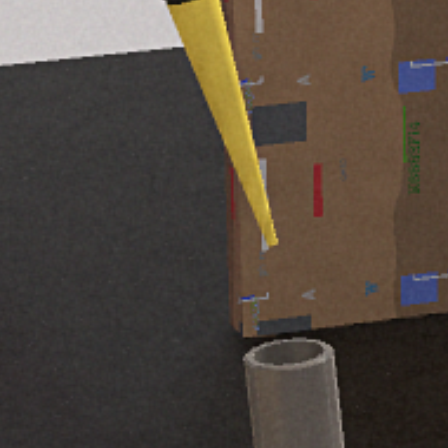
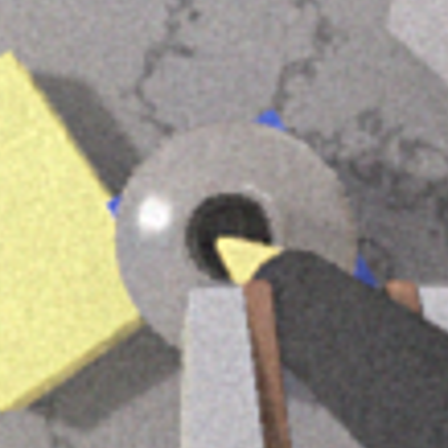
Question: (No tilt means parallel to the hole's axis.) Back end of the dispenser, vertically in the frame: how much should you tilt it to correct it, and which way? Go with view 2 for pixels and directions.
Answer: 7°, up

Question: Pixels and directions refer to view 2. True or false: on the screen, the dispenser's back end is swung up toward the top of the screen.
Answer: False

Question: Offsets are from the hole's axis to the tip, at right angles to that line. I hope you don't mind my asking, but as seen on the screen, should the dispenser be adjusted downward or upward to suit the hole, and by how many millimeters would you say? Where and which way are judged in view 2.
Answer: Upward, 0.9 mm

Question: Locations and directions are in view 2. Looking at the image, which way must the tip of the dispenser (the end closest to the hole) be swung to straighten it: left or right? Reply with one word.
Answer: right

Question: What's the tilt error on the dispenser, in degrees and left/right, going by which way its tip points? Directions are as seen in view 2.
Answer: 9° left

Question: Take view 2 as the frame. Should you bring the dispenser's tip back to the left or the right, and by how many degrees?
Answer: The right, 9°
